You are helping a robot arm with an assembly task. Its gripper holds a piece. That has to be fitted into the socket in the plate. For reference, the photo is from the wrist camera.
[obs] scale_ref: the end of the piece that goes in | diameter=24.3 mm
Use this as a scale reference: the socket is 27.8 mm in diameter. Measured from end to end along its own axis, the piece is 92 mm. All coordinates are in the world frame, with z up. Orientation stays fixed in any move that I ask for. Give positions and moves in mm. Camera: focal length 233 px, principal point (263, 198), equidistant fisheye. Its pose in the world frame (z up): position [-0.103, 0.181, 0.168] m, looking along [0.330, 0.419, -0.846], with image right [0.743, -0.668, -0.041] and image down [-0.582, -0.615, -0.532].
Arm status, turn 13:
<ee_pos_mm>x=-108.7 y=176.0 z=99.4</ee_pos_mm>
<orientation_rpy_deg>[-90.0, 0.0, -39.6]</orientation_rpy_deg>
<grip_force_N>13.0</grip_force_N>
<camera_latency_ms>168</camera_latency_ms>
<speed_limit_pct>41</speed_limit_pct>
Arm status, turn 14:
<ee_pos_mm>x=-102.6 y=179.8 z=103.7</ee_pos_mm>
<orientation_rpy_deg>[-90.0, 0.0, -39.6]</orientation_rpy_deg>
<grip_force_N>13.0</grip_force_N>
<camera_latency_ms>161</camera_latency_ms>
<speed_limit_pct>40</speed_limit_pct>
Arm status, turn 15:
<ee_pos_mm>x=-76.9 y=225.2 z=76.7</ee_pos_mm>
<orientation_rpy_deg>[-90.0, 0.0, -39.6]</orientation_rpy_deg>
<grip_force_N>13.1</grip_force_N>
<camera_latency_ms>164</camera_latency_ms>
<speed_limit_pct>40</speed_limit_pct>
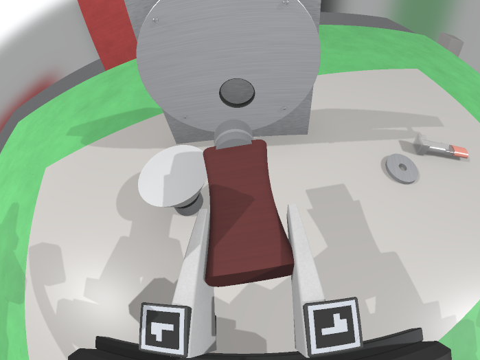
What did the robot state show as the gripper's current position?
x=-76.9 y=225.2 z=76.7
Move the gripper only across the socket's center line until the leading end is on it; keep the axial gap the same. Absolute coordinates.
x=-76.8 y=225.1 z=74.0
